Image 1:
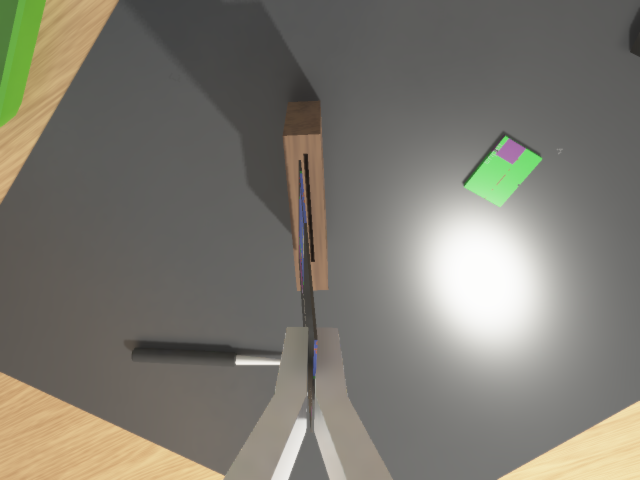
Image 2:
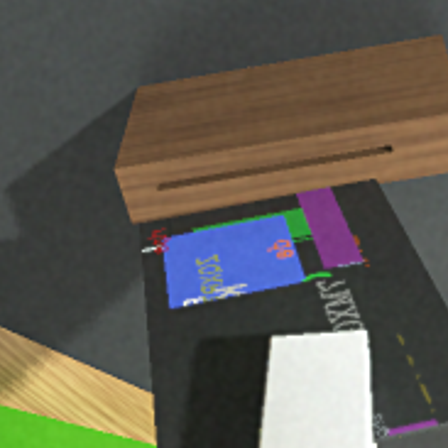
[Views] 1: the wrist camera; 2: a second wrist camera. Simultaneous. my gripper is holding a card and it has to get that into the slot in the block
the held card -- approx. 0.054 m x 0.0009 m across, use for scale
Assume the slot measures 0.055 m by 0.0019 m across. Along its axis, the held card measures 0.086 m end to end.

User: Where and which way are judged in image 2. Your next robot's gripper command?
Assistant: Swing the card's tail end 9.4 degrees left and 6.7 degrees away from the camera, pivoting on its leading end. Twist it 4.2 degrees counterclockwise, as seen from its tail end. Shift the card 2.8 mm right and 4.7 mm toward the camera. Then push it straight in.

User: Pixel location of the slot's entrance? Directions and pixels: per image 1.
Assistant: x=309, y=211

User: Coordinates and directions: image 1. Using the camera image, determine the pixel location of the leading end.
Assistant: x=299, y=212

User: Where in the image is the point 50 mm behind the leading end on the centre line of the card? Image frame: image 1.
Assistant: x=306, y=302

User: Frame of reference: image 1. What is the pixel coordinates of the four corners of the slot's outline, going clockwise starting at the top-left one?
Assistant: x=303, y=154, x=307, y=154, x=314, y=261, x=310, y=261

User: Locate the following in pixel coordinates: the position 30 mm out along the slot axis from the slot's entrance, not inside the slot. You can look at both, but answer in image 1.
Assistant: x=308, y=249

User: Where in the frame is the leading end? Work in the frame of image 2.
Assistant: x=259, y=201

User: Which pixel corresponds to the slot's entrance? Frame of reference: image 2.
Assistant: x=273, y=168

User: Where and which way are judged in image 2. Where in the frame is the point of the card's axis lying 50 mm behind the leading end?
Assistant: x=296, y=322

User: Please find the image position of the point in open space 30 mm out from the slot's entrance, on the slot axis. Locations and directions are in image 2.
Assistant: x=270, y=243

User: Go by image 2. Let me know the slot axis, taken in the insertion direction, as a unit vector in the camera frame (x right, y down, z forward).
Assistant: [-0.03, -0.52, 0.85]

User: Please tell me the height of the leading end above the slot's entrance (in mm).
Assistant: 7.1 mm

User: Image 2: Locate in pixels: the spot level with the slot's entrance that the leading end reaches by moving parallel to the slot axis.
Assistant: x=260, y=185

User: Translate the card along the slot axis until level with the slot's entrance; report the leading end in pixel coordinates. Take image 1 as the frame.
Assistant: x=300, y=204

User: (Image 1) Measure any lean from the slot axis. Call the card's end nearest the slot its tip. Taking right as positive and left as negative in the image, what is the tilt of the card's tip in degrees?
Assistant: -5.2°

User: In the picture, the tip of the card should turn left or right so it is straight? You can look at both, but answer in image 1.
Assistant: right
